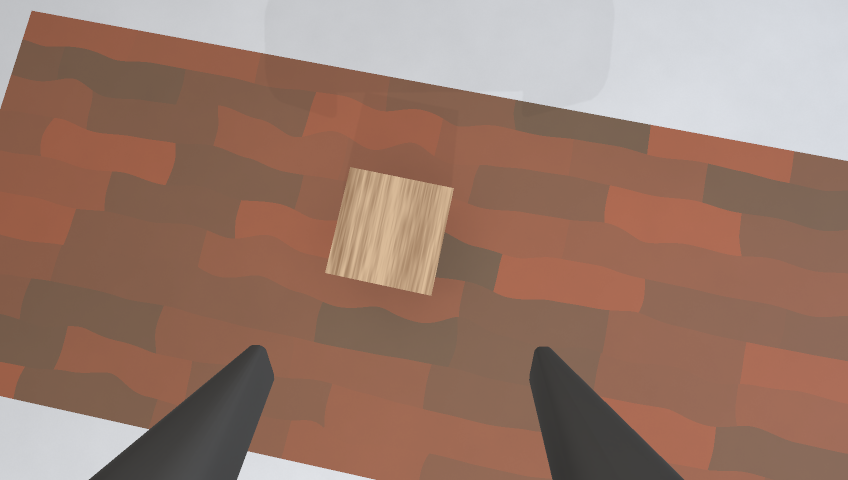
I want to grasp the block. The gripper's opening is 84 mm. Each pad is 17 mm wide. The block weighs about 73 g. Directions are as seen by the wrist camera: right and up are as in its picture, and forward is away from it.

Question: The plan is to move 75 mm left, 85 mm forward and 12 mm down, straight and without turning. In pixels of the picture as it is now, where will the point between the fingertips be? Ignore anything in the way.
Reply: (267, 338)

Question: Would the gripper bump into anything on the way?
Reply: No.

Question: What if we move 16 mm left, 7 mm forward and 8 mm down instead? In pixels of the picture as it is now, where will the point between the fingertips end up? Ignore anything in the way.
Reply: (353, 379)

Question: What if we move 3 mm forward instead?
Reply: (400, 360)

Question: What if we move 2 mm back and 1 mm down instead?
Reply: (399, 368)

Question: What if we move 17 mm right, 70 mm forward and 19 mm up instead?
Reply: (442, 280)
